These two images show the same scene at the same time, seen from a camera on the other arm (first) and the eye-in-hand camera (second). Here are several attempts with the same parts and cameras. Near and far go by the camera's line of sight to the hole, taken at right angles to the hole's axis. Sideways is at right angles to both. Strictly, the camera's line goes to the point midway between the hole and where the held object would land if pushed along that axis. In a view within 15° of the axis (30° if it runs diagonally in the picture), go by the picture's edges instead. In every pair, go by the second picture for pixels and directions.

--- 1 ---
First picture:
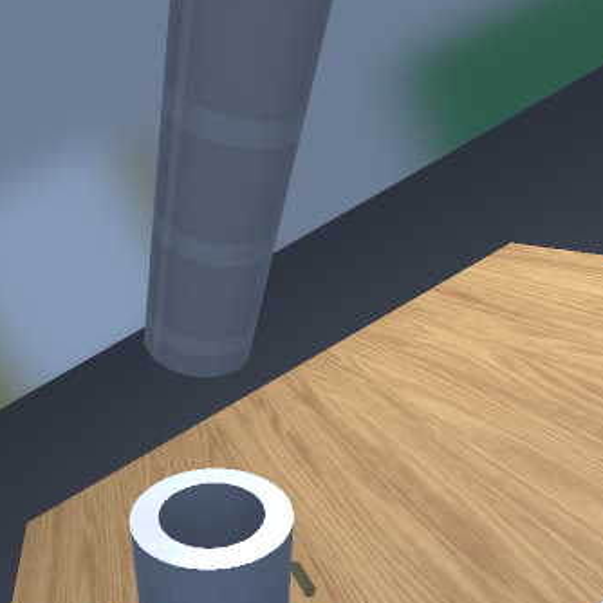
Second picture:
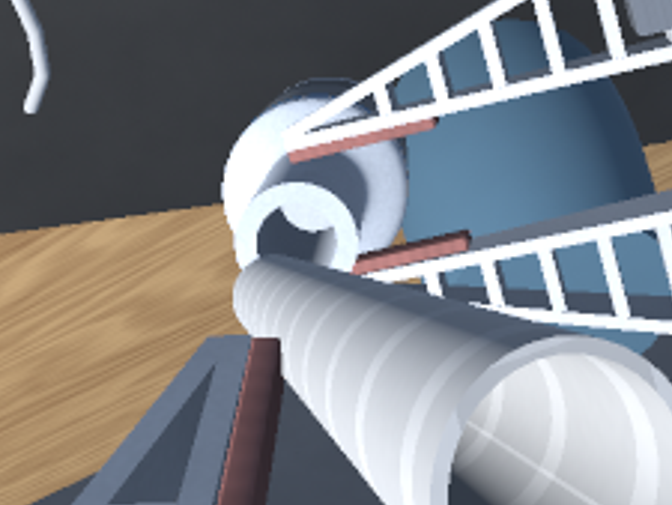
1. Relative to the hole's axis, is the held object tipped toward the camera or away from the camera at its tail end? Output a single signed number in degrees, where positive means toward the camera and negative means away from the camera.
18
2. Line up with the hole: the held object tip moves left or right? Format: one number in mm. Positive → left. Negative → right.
-0.5

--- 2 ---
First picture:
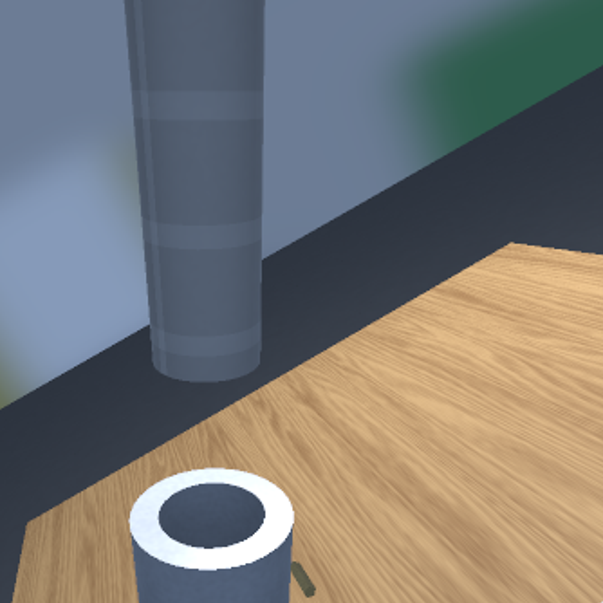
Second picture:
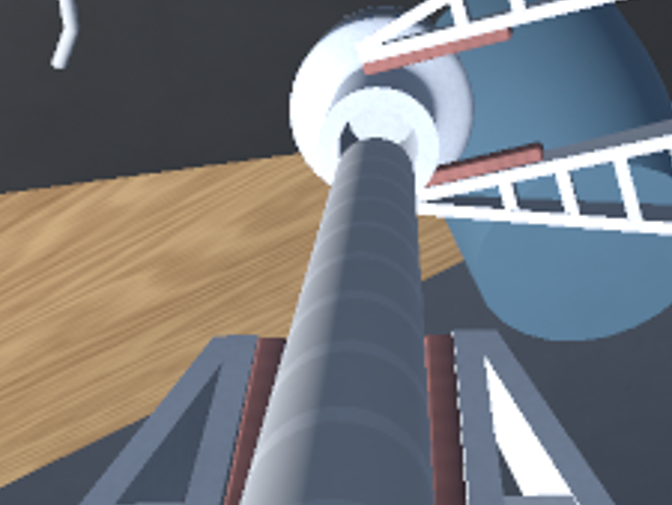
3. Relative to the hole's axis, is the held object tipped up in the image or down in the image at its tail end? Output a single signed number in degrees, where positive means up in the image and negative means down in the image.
0
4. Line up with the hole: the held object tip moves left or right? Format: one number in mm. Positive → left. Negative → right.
0.0

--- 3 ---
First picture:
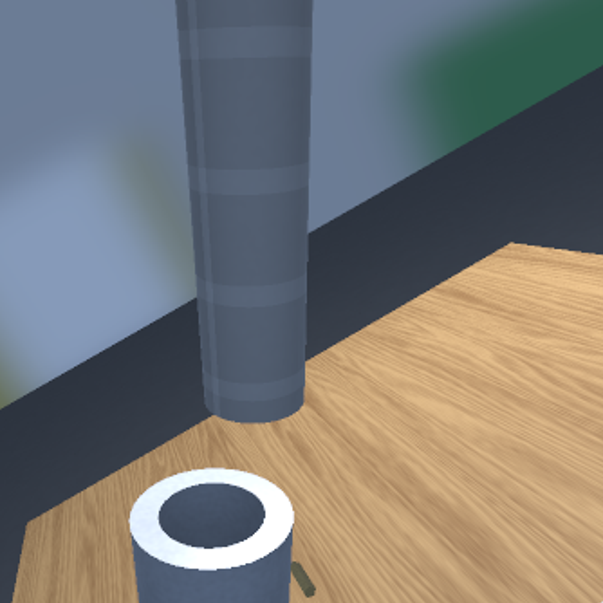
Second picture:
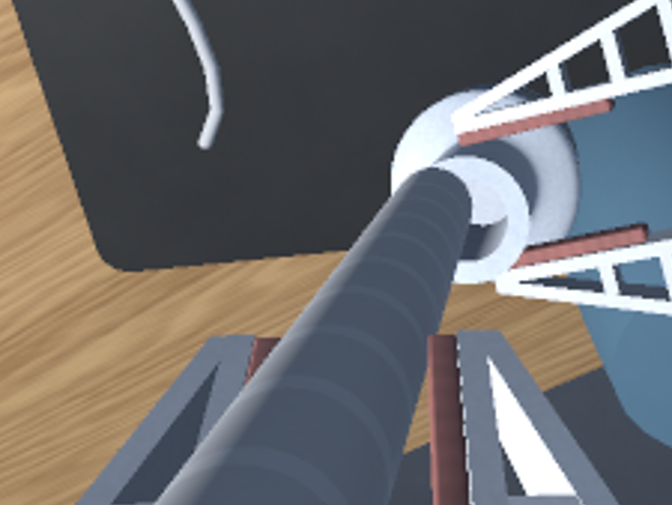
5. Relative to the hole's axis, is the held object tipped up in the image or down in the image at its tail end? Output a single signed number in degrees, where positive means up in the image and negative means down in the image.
-1
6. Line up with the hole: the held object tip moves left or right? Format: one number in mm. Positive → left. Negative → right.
-3.1

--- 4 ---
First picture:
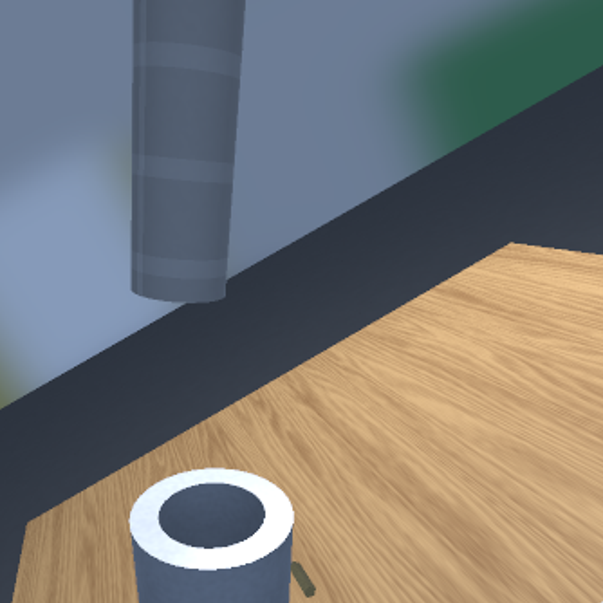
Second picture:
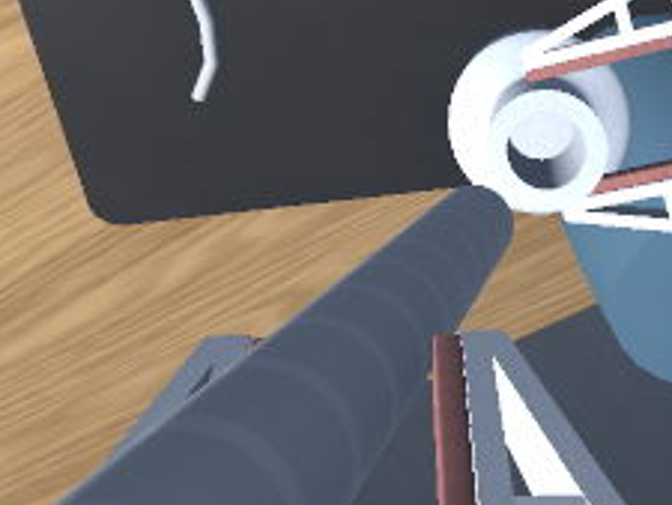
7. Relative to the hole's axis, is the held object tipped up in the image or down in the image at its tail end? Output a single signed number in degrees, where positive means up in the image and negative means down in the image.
3
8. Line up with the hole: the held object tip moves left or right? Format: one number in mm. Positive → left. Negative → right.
-10.4
